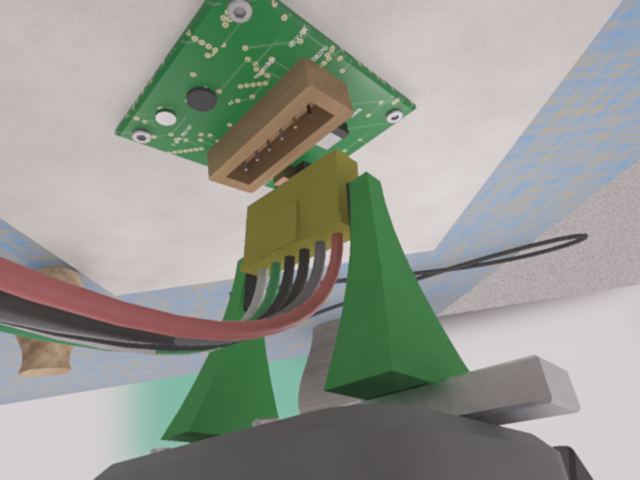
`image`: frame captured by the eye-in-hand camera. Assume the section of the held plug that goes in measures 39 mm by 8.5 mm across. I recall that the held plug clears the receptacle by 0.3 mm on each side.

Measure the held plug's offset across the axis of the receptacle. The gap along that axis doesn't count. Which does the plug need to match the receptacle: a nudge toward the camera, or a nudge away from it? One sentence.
It needs a nudge toward the camera.
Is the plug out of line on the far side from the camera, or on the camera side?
On the far side from the camera, 4.7 mm.
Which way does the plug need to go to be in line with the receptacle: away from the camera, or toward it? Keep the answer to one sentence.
It needs to go toward the camera.
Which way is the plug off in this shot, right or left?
It's off to the right.
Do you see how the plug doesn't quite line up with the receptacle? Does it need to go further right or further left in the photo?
It needs to go further left.
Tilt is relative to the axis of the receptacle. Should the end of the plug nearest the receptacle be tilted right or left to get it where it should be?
left
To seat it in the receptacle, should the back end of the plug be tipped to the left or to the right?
right
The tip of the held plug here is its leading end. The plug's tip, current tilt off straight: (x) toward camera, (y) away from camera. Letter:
y
